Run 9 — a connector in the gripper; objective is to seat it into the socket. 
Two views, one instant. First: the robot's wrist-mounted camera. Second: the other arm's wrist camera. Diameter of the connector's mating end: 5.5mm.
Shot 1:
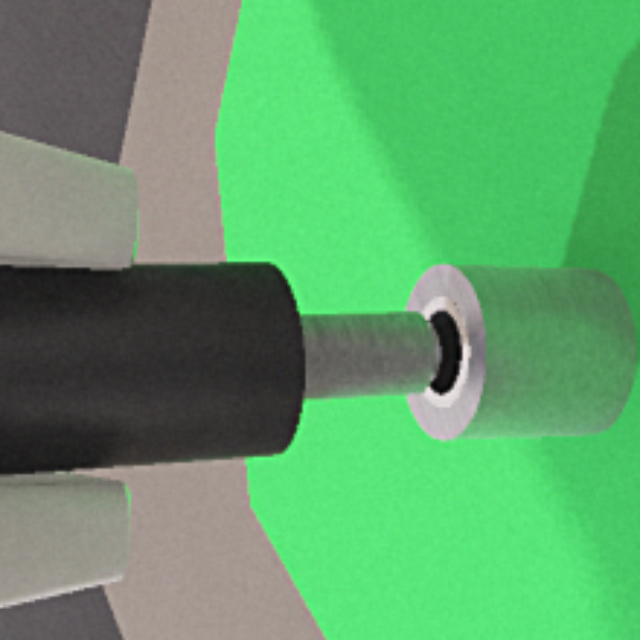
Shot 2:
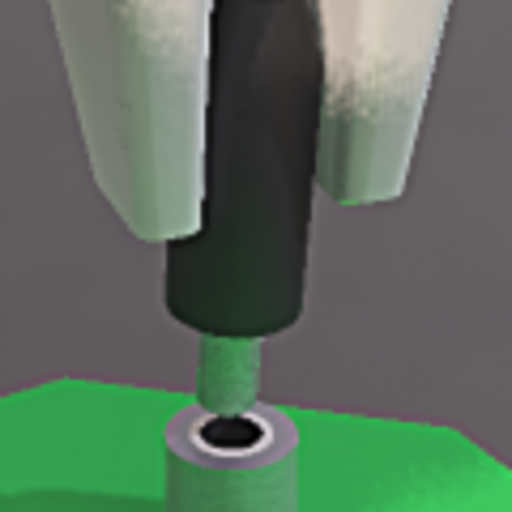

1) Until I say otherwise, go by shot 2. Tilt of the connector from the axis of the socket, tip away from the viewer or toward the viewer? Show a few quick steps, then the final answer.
If it were straight, the connector would be seen about 58° from end-on
It's seen about 56° from end-on
Its rear end leans 58 - 56 = 2° toward the viewer, so its tip points away from the viewer
=> away

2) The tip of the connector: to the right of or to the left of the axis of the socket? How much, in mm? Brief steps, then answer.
Tip at (225, 405), socket at (231, 433)
Gap along the axis ≈ 2.0 mm
Pushed straight in, it lands at (225, 423)
Its miss has a component of 6.0 px to the left
Scale that way ≈ 11.11 px/mm
Offset = 6.0 / 11.11 = 0.5 mm
=> 0.5 mm left

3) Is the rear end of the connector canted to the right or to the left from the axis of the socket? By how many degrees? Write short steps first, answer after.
Tip at (225, 405)
30 mm back along its center line: (247, 107)
If it were straight, that would be at (227, 100)
The difference has a component of 19.5 px to the right
At about 11.92 px/mm, that's 19.5 / 11.92 = 1.6 mm
Its rear end leans asin(1.6 / 30) = 3° that way, so its tip points to the left
=> 3 degrees right

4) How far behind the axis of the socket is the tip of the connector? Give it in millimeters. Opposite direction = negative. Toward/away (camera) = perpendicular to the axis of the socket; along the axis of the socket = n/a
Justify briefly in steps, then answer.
Shot 2: tip at (225, 405), socket at (231, 433)
Shot 1: tip at (427, 352), socket at (441, 352)
Let g be the gap along the axis, d the offset away from shot 2's camera, and s the offset to the right in shot 2
s ≈ -0.5 mm
In shot 2 it looks 2.5 mm out along the axis: 0.84 g + 0.54 d = 2.5
In shot 1 it looks 0.9 mm out along the axis: 0.87 g - 0.46 d + 0.16 s = 0.9
Solving: g = 2.0 mm, d = 1.6 mm
=> 1.6
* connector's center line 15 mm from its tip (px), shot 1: (208, 361)
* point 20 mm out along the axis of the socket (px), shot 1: (155, 352)
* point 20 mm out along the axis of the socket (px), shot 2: (233, 235)
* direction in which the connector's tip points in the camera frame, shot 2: [-0.04, 0.89, 0.45]
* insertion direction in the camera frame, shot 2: [0.01, 0.91, 0.41]
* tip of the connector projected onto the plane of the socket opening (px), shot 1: (453, 352)
